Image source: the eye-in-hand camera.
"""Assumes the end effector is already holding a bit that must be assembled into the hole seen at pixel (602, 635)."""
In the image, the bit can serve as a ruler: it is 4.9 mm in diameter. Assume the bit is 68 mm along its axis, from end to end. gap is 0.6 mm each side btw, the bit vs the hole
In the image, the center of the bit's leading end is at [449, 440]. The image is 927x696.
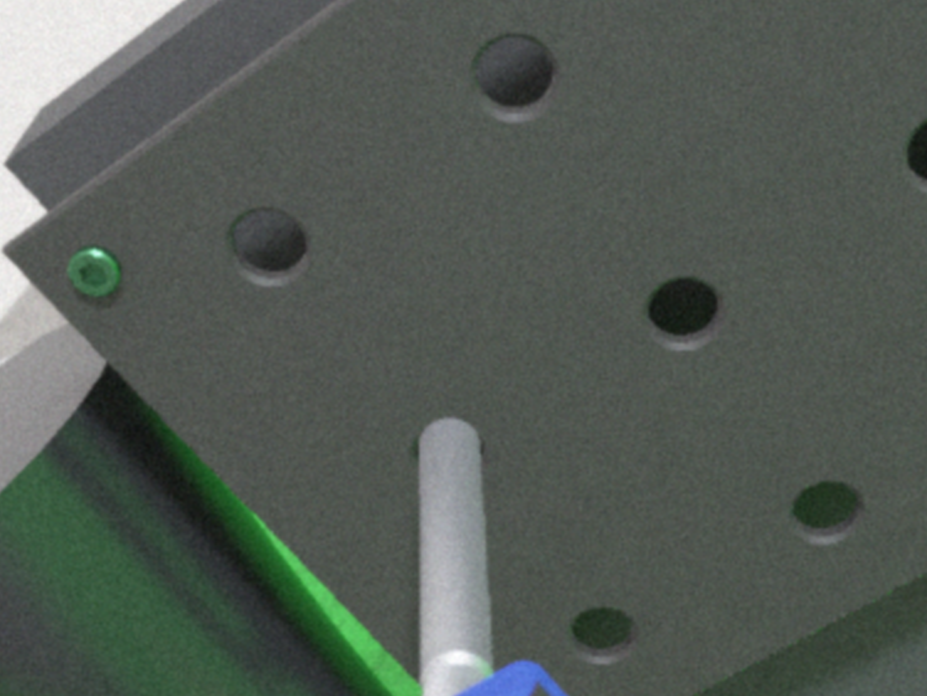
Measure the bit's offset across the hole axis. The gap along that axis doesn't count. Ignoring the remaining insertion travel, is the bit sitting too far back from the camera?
No.
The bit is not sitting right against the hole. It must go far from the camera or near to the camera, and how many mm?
Far from the camera, by 27.1 mm.
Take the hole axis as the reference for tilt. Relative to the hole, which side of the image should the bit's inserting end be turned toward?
Right
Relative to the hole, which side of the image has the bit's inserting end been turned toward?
Left
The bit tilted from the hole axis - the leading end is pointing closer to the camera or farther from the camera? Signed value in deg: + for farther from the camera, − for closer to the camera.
-0.6
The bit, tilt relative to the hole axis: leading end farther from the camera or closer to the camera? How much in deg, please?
closer, 0.6°
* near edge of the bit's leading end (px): [448, 420]
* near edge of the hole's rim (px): [603, 610]
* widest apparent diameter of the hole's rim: 63 px
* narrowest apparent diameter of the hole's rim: 49 px
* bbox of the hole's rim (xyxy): [571, 610, 633, 660]
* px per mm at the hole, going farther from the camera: 8.3
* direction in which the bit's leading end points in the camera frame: [-0.07, -0.58, 0.81]
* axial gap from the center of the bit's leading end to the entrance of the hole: 8.6 mm
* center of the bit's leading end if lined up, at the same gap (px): [606, 694]
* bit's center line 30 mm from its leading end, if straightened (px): [433, 675]
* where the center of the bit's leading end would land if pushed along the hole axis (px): [452, 388]
